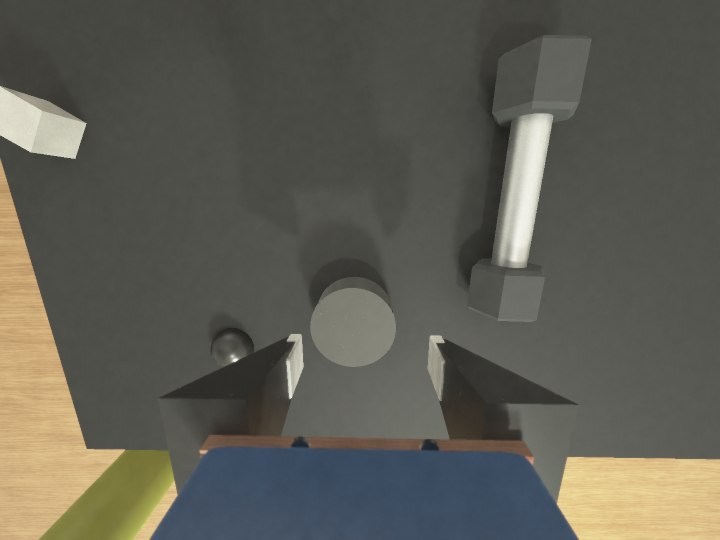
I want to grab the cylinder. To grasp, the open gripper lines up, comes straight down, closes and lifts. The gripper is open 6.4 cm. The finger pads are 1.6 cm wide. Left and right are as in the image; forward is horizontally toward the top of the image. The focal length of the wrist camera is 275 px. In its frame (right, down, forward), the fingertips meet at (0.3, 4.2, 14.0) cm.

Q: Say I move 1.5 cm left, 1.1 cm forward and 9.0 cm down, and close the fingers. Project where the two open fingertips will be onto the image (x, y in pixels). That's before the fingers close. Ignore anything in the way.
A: (308, 280) and (386, 281)

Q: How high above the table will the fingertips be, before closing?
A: 1.3 cm

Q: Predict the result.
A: It slips out as the fingers close.
